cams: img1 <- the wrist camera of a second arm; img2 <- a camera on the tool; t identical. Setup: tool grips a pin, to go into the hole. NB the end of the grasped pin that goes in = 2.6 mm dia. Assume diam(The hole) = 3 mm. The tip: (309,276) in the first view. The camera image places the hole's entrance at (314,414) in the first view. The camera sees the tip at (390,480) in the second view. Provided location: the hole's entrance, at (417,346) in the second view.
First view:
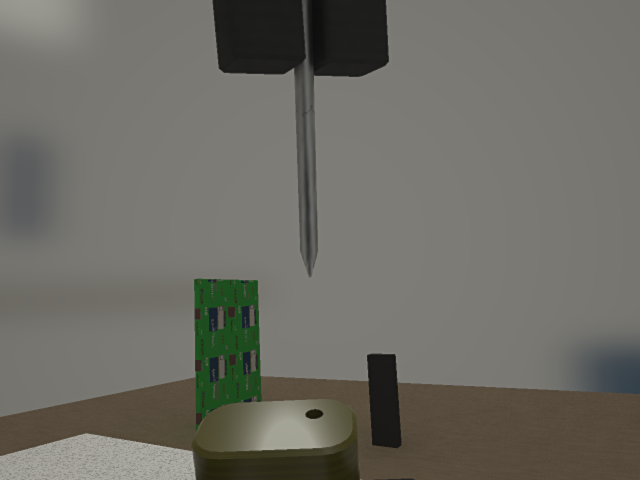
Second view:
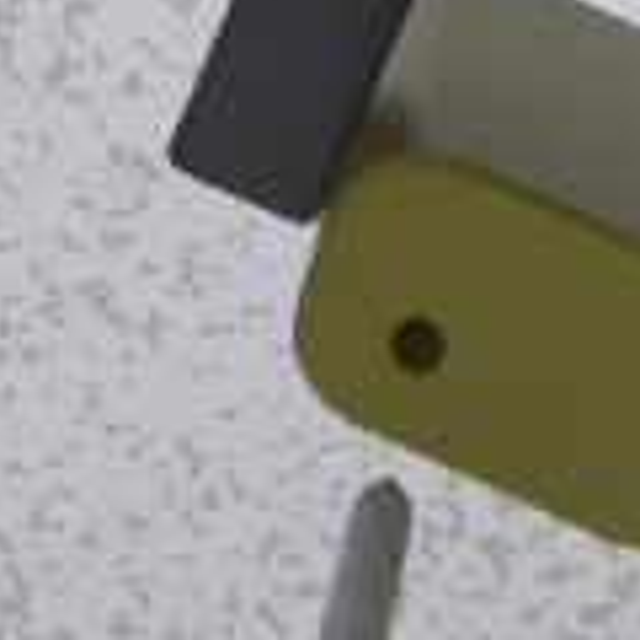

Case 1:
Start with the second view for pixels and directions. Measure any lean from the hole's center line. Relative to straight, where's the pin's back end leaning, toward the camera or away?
It's leaning toward the camera.
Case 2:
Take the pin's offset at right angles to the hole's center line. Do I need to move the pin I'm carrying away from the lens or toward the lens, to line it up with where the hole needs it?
I need to move it away from the lens.
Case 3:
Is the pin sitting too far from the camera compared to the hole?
No
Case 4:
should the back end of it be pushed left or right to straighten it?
right
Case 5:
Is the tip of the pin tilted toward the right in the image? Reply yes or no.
yes
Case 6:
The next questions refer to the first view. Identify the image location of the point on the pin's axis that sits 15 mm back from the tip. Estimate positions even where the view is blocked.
(306,175)
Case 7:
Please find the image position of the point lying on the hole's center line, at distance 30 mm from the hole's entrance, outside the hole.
(300,232)
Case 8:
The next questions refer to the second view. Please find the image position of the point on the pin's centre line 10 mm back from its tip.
(369,573)
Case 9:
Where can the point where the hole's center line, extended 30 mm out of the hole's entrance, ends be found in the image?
(380,612)
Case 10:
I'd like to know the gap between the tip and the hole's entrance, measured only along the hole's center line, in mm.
23.6
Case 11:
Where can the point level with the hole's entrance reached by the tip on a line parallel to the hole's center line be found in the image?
(417,294)
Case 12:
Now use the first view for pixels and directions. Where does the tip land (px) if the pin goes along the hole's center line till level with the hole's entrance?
(320,422)
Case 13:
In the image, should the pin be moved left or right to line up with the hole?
Left
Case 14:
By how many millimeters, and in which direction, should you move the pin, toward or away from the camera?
2.6 mm away from the camera
